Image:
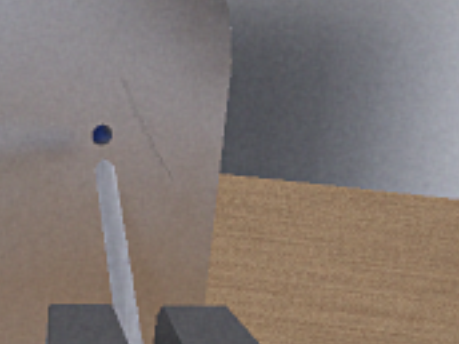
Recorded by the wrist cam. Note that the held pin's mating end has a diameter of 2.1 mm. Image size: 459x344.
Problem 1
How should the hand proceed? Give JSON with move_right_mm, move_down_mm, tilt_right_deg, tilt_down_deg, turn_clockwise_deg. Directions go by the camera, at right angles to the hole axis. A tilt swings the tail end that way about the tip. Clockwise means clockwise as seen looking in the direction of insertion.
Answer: {"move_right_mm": 1.4, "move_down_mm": -1.8, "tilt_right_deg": 12, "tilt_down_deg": -11, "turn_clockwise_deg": 0}

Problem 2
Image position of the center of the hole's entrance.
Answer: [102, 135]

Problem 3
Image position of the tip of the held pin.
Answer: [103, 160]

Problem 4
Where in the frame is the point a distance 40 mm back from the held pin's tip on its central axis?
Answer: [127, 321]

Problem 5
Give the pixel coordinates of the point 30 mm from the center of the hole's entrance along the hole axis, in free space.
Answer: [189, 187]

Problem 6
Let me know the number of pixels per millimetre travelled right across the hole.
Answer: 8.6

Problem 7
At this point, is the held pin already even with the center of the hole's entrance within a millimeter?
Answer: No

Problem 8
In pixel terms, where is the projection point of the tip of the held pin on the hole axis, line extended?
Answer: [116, 143]

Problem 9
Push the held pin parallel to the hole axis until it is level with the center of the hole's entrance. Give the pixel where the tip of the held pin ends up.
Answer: [89, 150]
